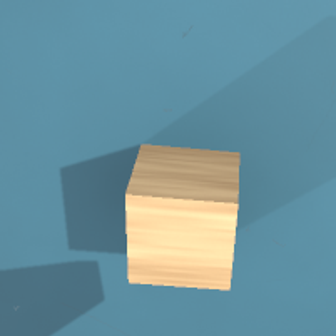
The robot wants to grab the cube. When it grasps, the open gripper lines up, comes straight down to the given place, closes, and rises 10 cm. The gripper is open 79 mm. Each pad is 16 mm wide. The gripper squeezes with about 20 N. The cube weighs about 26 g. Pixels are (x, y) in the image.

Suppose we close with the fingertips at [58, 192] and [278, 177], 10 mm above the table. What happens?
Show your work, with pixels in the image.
Way in: clear.
The fingers overlap it by 25 mm from their tips.
Width at the pads: 35 mm
Once gripped, the pads press on it head-on.
Weight: about 26 g
Center of mass: [185, 216], 11 mm horizontally from the middle of where it's gripped
The pads can hold that.
Answer: It's held firmly, and lifts cleanly.
